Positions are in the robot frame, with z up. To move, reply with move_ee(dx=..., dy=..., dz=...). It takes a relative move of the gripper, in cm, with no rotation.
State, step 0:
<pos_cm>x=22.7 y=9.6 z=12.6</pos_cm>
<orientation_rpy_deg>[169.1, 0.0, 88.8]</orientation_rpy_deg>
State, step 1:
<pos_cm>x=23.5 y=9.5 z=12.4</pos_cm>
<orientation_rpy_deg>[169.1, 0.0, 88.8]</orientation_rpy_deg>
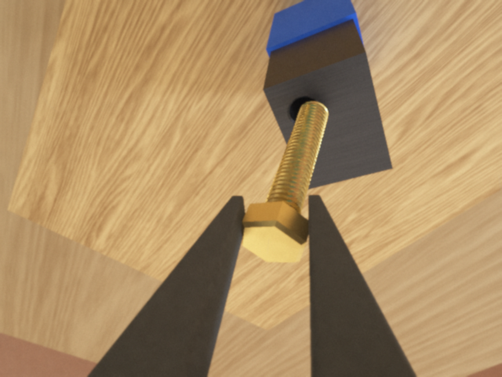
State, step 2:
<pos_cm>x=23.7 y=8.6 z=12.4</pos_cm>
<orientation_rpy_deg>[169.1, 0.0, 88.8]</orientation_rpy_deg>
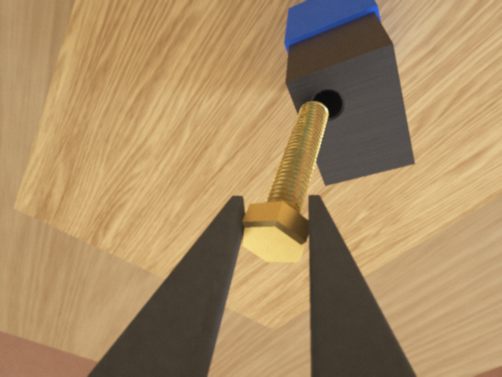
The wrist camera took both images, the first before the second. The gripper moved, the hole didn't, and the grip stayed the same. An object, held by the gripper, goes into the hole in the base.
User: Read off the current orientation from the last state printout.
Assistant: [169.1, 0.0, 88.8]

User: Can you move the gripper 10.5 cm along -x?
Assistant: move_ee(dx=-10.5, dy=0.0, dz=0.0)
